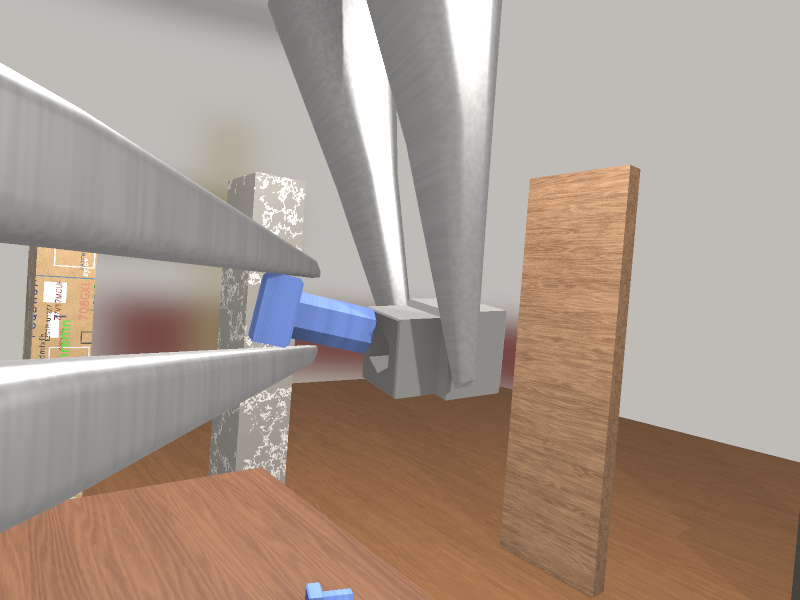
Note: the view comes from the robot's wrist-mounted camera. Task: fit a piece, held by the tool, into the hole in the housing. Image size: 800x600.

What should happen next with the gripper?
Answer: Tilt the piece's tail end 15.7° down in the image and 12.7° closer to the camera, pivoting on its leading end. Twist it 10.5° clockwise, as seen from its tail end. Shift the piece 4.9 mm down in the image and 0.5 mm closer to the camera. Then push it straight in.

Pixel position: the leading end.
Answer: (369, 331)

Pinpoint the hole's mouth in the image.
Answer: (378, 350)

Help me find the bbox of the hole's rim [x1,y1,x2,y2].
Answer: [369, 328, 389, 372]

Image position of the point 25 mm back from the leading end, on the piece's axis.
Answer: (269, 308)

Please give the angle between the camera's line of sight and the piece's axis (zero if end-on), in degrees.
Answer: 76.9°

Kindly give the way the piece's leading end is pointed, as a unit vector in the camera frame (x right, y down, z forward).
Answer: [0.94, 0.23, 0.27]

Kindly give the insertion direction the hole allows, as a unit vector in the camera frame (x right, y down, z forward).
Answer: [0.87, -0.02, 0.50]

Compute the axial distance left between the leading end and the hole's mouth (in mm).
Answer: 1.9 mm

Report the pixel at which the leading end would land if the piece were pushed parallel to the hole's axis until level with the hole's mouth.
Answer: (376, 331)

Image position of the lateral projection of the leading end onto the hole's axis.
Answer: (372, 351)
